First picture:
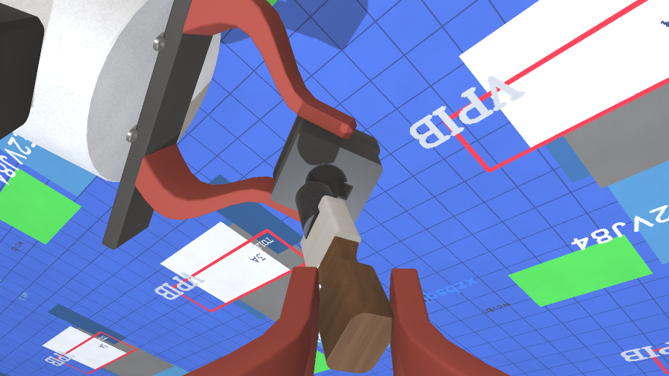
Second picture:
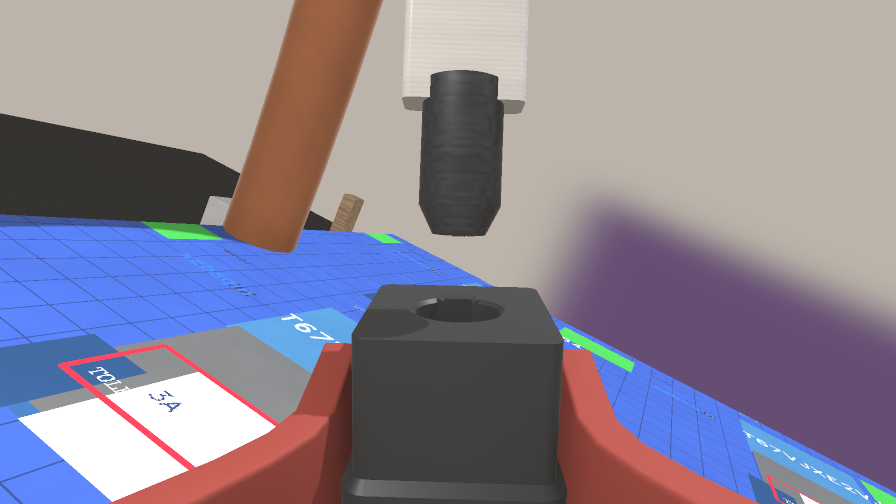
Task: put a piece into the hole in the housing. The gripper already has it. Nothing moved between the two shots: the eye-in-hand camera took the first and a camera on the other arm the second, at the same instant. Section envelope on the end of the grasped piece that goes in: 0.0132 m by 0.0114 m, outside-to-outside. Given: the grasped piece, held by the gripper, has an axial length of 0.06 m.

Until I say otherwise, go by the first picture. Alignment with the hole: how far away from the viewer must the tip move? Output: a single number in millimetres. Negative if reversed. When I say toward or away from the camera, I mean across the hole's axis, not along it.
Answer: 2
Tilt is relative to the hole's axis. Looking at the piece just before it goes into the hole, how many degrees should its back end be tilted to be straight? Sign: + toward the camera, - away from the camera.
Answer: +5°
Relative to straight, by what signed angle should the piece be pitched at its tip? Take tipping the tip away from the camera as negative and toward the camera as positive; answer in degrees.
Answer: -5°
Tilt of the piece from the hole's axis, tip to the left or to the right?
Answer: Left
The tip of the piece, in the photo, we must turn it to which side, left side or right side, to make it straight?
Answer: right
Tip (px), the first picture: (312, 191)
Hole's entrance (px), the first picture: (326, 183)
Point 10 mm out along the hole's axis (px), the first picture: (326, 195)
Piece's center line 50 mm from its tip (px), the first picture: (349, 305)
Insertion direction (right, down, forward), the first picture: [-0.02, -0.39, 0.92]
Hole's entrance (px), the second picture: (457, 308)
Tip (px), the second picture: (458, 234)
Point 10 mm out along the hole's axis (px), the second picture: (459, 243)
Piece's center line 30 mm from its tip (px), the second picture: (466, 20)
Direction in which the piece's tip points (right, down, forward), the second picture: [-0.04, 1.00, -0.04]
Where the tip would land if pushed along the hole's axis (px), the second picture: (456, 318)
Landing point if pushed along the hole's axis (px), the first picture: (312, 177)
